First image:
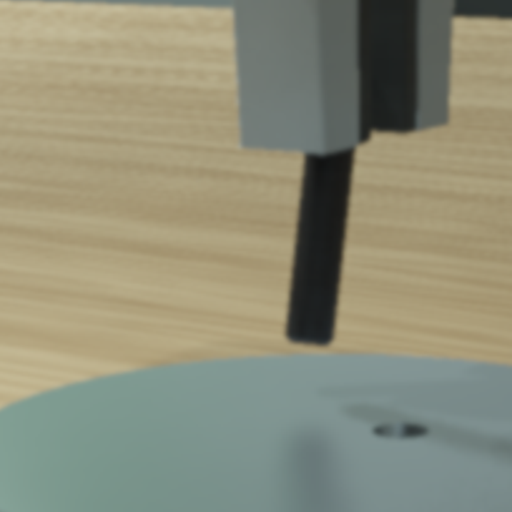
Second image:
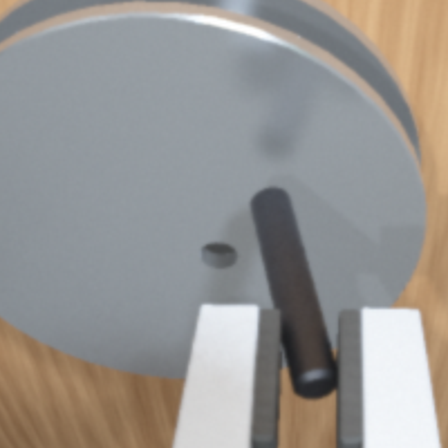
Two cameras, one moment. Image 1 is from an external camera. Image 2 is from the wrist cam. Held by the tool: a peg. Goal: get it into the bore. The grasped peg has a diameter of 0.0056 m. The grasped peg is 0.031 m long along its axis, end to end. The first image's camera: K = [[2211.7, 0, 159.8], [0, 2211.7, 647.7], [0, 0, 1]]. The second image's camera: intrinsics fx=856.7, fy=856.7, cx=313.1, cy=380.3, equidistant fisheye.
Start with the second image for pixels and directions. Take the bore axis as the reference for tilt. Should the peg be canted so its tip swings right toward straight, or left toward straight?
Right
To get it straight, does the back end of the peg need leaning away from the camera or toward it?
Away from the camera
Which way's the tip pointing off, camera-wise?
Away from the camera.
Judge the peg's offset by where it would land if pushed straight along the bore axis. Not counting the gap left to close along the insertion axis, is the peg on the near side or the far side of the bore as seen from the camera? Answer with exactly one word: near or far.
near
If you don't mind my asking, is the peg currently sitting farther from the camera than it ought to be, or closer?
closer
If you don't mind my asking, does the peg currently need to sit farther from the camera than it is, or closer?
farther
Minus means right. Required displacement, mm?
6.5 mm
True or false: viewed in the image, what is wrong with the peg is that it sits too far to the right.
True
